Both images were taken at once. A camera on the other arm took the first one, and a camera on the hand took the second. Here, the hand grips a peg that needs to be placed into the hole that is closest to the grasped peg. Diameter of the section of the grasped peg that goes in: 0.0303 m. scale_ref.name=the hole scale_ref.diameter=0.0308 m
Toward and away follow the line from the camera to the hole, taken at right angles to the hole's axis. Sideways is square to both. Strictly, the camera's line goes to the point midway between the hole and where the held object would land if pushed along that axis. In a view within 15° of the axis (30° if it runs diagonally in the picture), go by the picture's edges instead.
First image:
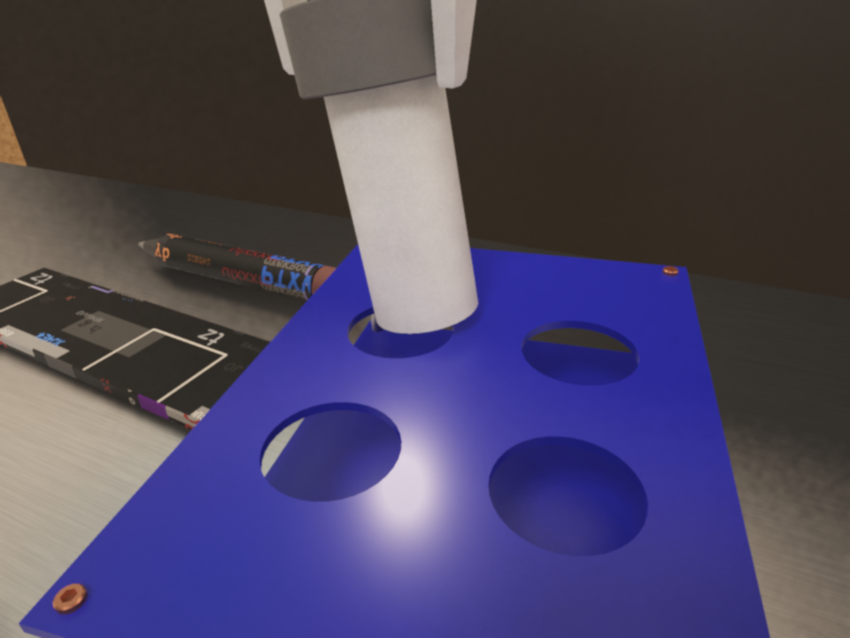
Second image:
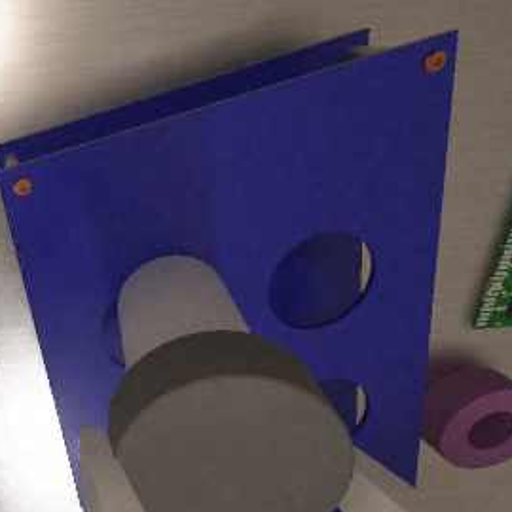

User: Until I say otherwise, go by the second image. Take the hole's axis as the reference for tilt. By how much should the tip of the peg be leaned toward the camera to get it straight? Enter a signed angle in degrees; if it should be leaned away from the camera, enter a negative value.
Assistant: 7°
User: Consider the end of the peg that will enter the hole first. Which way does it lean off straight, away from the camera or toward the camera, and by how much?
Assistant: Away from the camera, 7°
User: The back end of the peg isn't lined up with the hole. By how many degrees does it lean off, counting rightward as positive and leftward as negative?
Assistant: -8°
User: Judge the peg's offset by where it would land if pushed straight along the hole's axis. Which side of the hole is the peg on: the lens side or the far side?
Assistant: the lens side
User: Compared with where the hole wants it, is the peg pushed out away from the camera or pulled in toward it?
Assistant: Pulled in
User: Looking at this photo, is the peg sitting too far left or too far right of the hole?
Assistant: It's sitting too far right.
